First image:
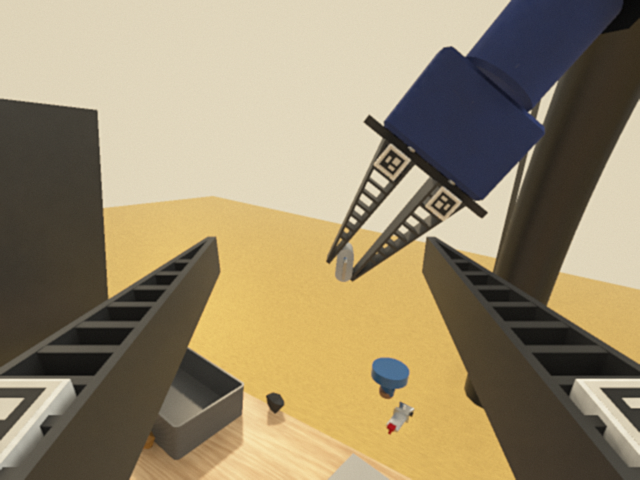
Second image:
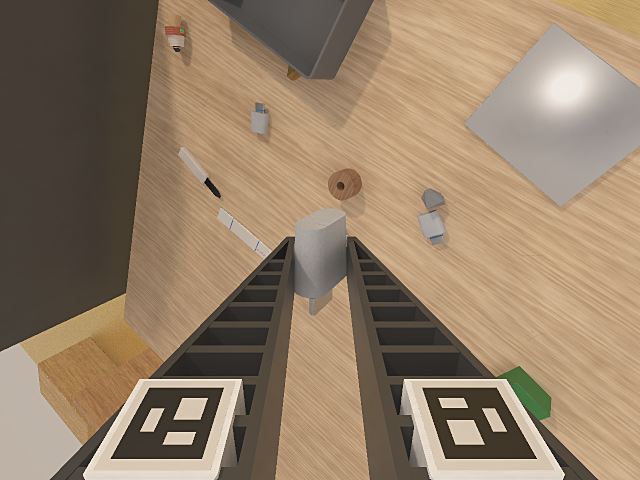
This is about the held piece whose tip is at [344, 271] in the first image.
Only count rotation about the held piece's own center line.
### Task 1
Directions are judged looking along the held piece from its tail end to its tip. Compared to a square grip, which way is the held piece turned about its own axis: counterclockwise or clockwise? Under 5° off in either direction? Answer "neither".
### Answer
Clockwise
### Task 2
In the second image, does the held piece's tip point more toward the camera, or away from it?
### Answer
Away
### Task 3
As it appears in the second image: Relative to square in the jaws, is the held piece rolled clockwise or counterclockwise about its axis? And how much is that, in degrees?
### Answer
Clockwise, 32°
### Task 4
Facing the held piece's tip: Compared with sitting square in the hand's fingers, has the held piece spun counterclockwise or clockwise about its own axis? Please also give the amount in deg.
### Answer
Counterclockwise, 32°
